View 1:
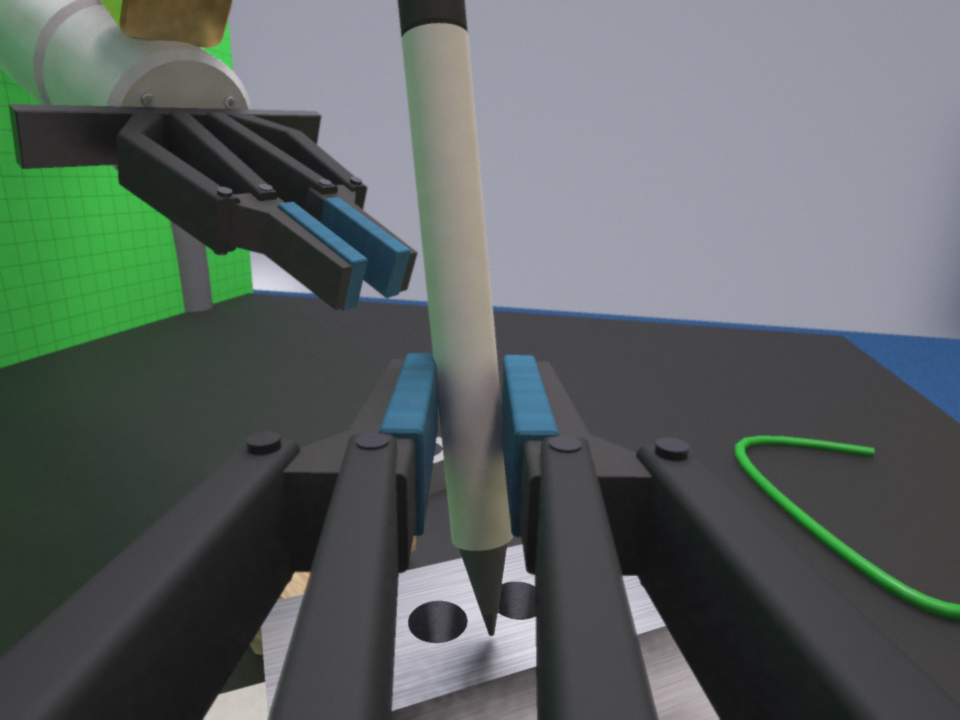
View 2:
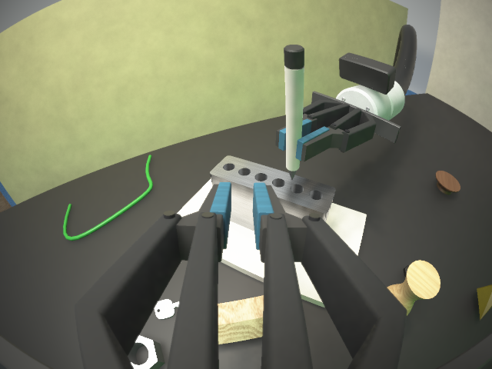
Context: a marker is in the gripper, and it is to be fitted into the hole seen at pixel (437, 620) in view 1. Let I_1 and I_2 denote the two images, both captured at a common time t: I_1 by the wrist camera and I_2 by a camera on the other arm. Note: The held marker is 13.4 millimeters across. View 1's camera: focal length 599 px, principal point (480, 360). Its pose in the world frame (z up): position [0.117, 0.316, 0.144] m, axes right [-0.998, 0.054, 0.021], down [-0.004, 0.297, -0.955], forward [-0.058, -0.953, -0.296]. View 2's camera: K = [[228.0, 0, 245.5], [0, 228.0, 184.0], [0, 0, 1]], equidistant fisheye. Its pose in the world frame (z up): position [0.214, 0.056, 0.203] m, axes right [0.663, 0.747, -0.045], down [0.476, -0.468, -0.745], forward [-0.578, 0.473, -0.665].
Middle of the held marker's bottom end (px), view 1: (491, 634)
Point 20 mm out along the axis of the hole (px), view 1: (437, 546)
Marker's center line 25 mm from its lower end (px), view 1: (481, 526)
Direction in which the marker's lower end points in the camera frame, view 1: [0.09, 0.99, 0.10]
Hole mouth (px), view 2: (297, 188)
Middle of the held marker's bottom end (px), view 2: (291, 179)
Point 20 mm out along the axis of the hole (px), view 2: (299, 173)
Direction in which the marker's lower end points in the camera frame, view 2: [0.13, 0.58, 0.80]
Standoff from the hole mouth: 1.3 mm
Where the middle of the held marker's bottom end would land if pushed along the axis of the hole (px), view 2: (291, 180)
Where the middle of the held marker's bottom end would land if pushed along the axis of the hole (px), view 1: (491, 639)
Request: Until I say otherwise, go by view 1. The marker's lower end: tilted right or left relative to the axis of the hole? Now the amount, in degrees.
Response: 6 deg right
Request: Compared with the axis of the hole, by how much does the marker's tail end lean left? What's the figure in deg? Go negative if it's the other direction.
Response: 6
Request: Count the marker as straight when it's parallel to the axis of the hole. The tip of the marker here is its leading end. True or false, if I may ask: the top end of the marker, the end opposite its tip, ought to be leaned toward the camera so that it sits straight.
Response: True
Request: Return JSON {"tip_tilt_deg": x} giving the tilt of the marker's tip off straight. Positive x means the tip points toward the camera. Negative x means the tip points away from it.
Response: {"tip_tilt_deg": 12}
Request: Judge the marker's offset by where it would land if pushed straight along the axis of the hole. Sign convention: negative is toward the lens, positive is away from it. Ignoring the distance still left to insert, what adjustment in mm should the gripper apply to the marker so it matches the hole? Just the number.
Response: 5.6
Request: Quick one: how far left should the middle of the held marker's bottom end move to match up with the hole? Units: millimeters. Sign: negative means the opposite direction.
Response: 12.2
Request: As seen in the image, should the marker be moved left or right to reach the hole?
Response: Left
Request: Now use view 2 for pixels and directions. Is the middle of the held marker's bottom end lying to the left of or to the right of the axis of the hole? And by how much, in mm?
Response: 6.4 mm left
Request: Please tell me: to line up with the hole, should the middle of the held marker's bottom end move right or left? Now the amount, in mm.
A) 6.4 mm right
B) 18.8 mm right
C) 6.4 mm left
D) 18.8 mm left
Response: A
